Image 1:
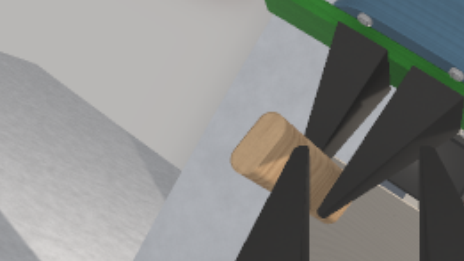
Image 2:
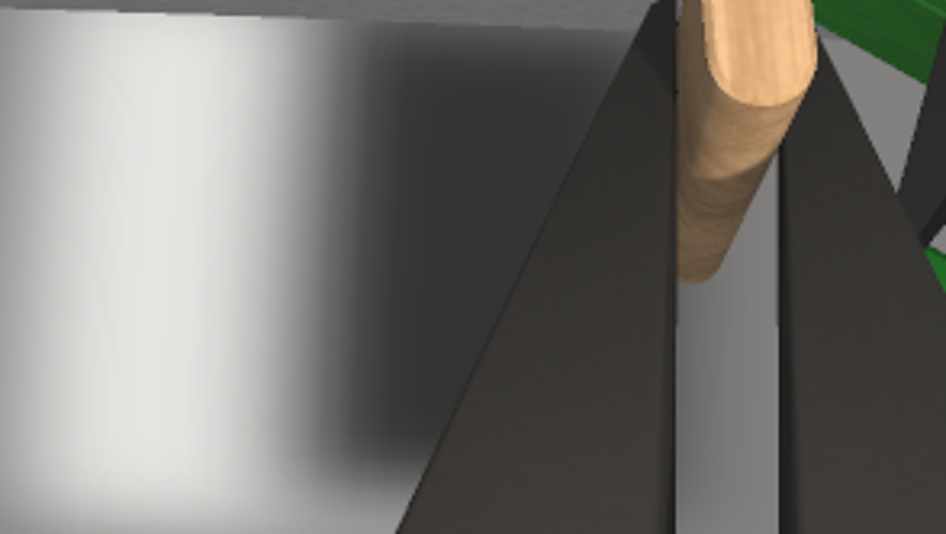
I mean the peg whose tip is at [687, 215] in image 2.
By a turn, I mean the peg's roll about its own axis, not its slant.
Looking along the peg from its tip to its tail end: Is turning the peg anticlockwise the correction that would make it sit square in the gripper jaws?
yes
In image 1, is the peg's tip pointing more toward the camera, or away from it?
toward
